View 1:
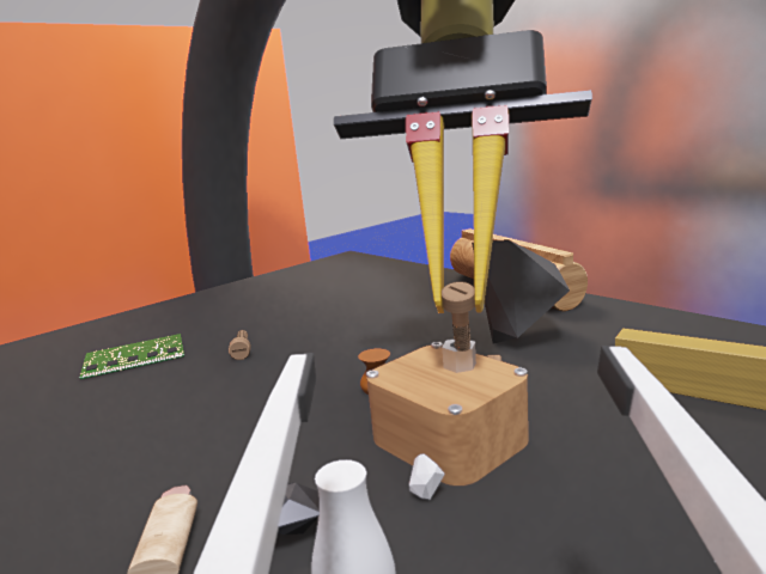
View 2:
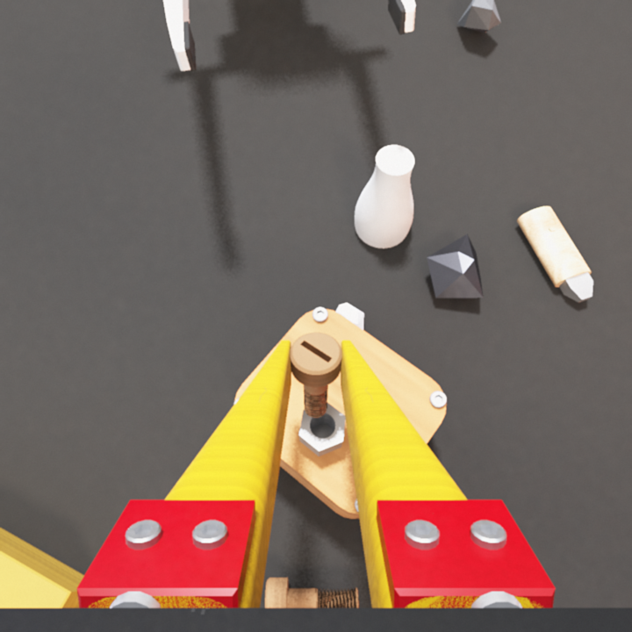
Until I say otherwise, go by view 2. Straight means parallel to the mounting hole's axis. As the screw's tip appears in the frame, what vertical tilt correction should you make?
Tip tilted up

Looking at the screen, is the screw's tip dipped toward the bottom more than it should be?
Yes

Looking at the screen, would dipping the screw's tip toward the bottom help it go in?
No

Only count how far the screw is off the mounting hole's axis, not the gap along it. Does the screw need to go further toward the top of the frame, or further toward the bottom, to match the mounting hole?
Further toward the bottom

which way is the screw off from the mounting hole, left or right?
left

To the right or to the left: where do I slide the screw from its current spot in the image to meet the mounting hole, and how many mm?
To the right, 2.4 mm

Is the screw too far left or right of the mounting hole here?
left
